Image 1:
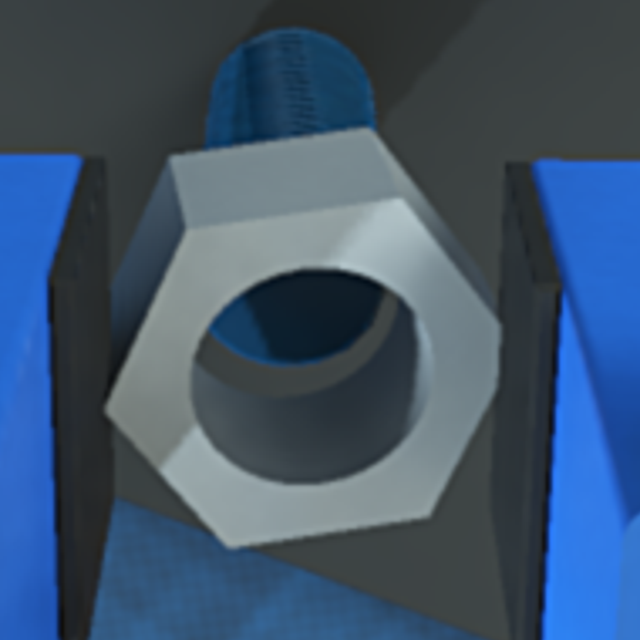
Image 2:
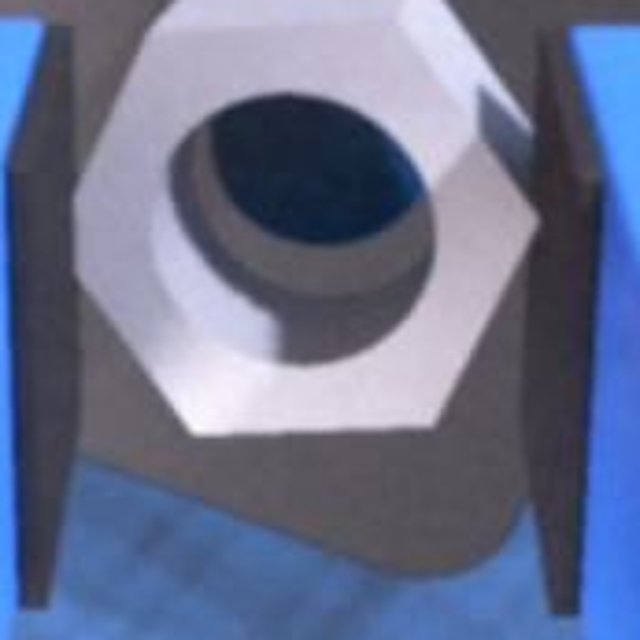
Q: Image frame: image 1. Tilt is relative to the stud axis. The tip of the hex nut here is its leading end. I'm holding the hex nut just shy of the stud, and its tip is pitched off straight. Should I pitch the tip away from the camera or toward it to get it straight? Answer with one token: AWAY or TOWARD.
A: AWAY

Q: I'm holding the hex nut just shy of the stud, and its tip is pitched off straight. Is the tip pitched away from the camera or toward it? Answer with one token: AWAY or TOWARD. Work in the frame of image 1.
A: TOWARD

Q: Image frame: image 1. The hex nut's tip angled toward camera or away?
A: toward

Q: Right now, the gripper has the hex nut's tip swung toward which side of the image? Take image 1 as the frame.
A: Left
